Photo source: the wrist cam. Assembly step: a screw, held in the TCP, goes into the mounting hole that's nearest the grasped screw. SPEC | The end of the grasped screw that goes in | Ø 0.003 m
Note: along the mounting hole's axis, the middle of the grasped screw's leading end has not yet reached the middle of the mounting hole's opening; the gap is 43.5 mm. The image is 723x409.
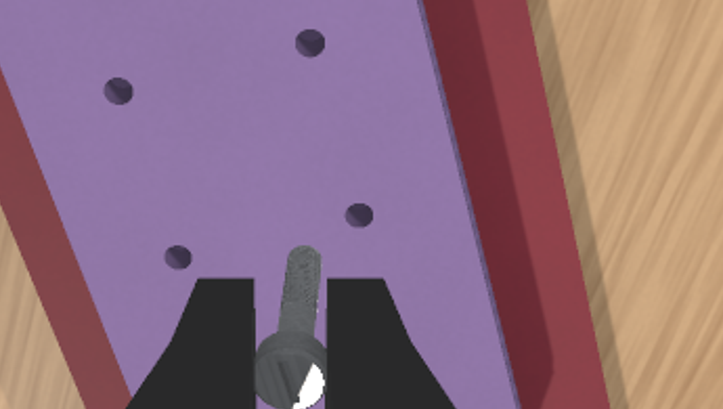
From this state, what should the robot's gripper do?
Swing the screw's back end 3° to the right, pivoting on its tip. Move the screw 1.0 mm nearer to the camera. Then slide it straight in.

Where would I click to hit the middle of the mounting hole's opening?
(310, 43)

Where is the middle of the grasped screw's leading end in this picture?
(304, 259)

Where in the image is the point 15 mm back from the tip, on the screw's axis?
(292, 358)

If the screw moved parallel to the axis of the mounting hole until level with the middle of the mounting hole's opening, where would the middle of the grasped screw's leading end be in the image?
(308, 52)
